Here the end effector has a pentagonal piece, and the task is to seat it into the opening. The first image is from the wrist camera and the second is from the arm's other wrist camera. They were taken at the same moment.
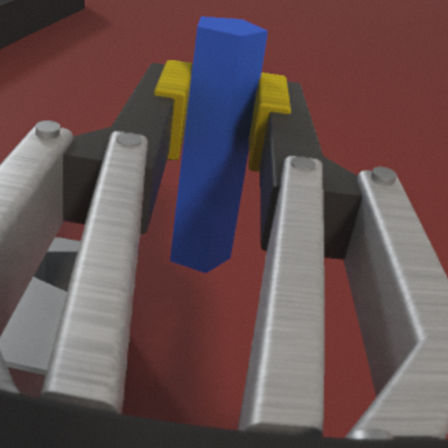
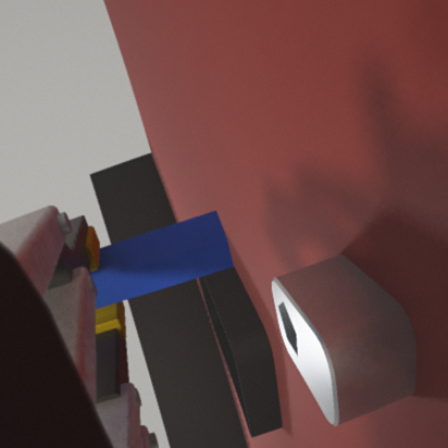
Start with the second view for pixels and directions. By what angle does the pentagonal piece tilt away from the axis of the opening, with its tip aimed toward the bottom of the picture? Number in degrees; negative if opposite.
+1

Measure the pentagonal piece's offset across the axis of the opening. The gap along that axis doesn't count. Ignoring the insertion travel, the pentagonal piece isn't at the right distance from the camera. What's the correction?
Move it farther from the camera.

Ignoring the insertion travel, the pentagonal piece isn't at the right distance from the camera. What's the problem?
It's too close to the camera.

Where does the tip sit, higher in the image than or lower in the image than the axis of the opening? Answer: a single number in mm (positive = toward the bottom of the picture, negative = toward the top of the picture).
-33.9

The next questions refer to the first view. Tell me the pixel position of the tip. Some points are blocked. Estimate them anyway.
[198, 253]

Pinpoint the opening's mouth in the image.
[66, 269]

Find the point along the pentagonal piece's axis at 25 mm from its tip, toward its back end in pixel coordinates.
[209, 176]

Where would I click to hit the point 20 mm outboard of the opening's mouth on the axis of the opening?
[66, 214]

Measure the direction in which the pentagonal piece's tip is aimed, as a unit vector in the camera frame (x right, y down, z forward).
[-0.13, 0.93, 0.33]

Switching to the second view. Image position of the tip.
[224, 238]

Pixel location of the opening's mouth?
[288, 327]

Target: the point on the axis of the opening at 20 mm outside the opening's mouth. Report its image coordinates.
[233, 346]

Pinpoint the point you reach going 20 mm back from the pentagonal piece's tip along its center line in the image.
[162, 257]

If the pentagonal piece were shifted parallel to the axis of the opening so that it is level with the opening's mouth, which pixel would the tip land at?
[265, 224]

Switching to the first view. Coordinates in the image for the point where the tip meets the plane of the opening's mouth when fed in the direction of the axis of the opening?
[193, 290]

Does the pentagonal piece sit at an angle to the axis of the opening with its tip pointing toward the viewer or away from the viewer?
toward

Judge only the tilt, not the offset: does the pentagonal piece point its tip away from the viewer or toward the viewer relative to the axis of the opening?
toward
